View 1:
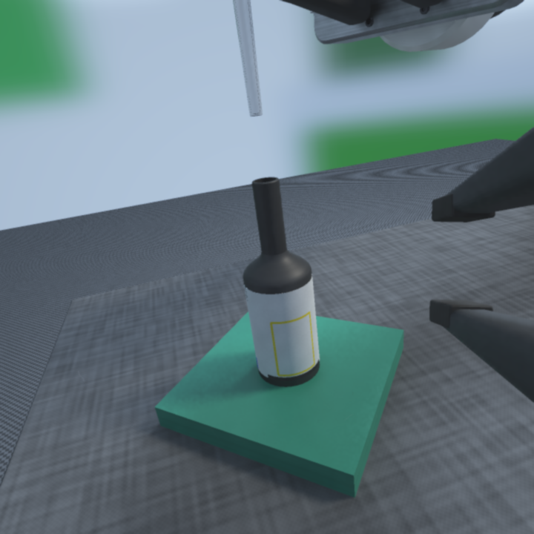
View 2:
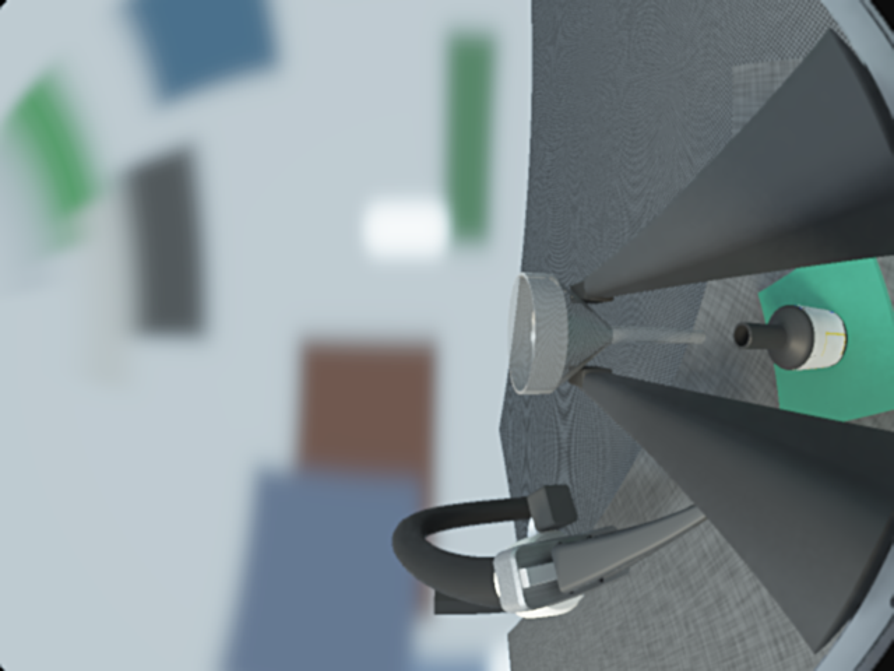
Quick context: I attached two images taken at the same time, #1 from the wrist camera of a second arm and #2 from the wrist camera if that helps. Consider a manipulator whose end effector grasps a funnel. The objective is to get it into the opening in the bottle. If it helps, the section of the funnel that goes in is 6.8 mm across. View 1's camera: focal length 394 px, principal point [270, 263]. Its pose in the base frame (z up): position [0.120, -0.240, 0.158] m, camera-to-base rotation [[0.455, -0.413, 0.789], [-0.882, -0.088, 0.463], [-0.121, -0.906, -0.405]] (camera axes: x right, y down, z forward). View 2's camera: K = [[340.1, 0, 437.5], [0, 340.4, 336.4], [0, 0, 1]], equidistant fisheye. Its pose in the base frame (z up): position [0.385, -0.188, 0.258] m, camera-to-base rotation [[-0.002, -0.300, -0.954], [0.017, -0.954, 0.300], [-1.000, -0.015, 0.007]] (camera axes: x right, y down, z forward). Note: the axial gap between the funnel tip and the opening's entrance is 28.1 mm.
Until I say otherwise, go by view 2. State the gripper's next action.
It's lined up and straight, so push it straight in.
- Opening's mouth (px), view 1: [265, 180]
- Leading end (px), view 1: [256, 115]
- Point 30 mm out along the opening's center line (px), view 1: [256, 110]
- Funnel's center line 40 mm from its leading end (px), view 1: [242, 6]
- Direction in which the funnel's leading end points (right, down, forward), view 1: [0.12, 0.91, 0.41]
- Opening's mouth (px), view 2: [741, 335]
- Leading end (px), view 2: [701, 336]
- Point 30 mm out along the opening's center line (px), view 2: [700, 334]
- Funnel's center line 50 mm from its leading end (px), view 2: [605, 334]
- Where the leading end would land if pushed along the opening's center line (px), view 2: [739, 337]
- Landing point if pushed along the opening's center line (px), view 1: [264, 180]
